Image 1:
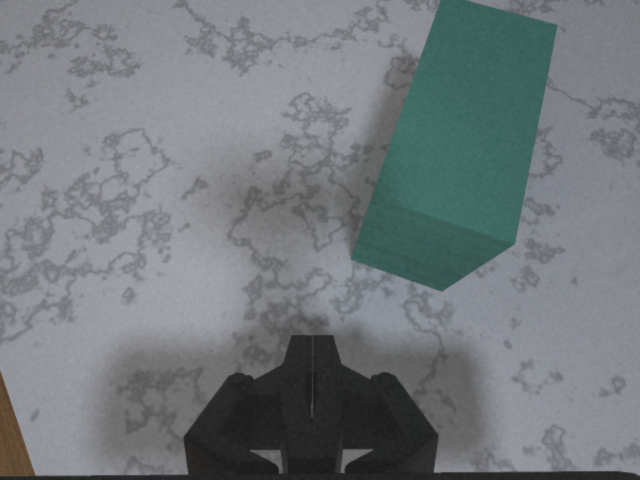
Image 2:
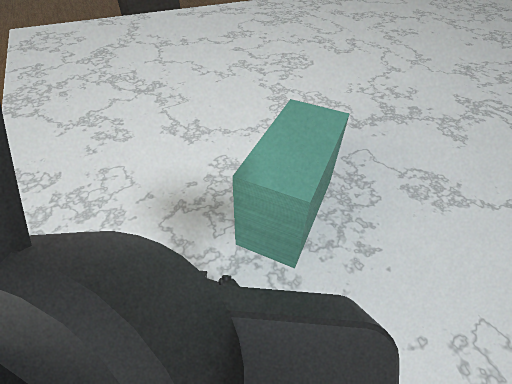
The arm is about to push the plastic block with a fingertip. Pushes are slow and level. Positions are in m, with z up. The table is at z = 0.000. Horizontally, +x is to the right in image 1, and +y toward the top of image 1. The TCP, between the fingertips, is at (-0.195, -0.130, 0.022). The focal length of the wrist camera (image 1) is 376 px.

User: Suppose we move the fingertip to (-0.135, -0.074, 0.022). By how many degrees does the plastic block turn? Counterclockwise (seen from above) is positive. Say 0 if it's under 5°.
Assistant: 21
